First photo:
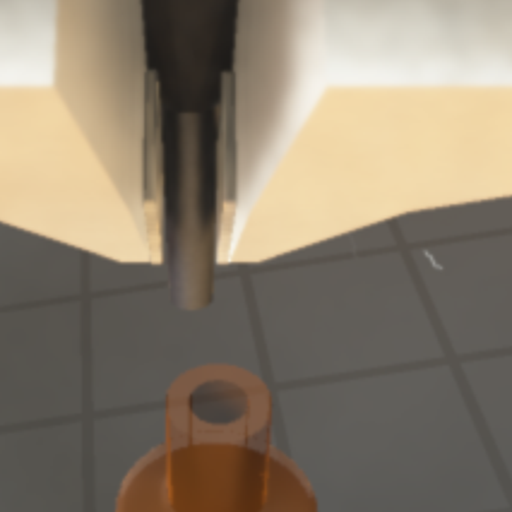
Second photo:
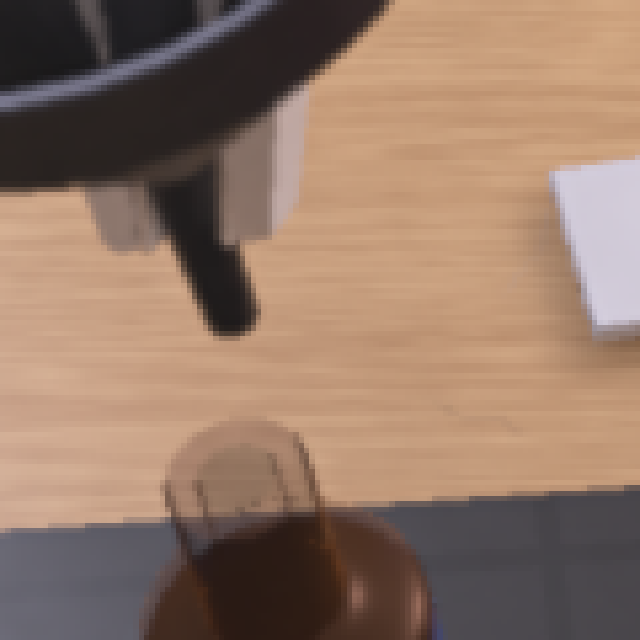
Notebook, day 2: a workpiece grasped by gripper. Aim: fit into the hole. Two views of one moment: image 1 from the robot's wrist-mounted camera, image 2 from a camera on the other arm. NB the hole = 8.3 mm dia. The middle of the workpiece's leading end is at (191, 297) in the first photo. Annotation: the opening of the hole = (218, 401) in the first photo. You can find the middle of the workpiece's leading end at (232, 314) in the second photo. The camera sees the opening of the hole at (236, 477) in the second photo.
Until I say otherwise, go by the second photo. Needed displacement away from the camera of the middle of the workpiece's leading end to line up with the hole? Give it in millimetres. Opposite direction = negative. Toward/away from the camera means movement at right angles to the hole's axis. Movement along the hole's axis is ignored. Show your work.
The second photo: tip at (232, 314), hole at (236, 477)
The first photo: tip at (191, 297), hole at (218, 401)
Let g be the gap along the axis, d the offset away from the second photo's camera, and s the offset to the right in the second photo
s ≈ 4.3 mm
In the second photo it looks 14.2 mm out along the axis: 0.64 g + 0.76 d - 0.01 s = 14.2
In the first photo it looks 12.5 mm out along the axis: 0.69 g - 0.68 d - 0.26 s = 12.5
Solving: g = 20.9 mm, d = 1.2 mm
So: -1.2

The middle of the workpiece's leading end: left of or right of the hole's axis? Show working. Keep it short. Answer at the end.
Tip at (232, 314), hole at (236, 477)
Gap along the axis ≈ 20.9 mm
Pushed straight in, it lands at (275, 455)
Its miss has a component of 43.5 px right
Scale that way ≈ 10.24 px/mm
Offset = 43.5 / 10.24 = 4.2 mm
So: Right

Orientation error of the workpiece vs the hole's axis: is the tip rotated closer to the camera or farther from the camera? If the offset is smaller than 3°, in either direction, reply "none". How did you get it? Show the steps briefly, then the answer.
Tip at (232, 314)
30 mm back along its center line: (159, 122)
If it were straight, that would be at (161, 87)
The difference has a component of 30.2 px closer to the camera
At about 7.81 px/mm, that's 30.2 / 7.81 = 3.9 mm
Its back end leans asin(3.9 / 30) = 7° that way, so its tip points farther from the camera
So: Farther

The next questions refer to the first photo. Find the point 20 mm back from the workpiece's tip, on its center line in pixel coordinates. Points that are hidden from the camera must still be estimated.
(189, 149)

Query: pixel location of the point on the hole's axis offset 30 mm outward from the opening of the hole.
(222, 226)

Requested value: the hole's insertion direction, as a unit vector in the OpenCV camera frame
[0.00, 0.80, 0.60]

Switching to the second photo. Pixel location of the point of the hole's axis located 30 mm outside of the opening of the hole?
(170, 271)

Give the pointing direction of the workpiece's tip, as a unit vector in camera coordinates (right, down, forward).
[0.20, 0.68, 0.71]

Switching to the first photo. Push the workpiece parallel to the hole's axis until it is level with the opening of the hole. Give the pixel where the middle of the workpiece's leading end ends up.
(191, 414)
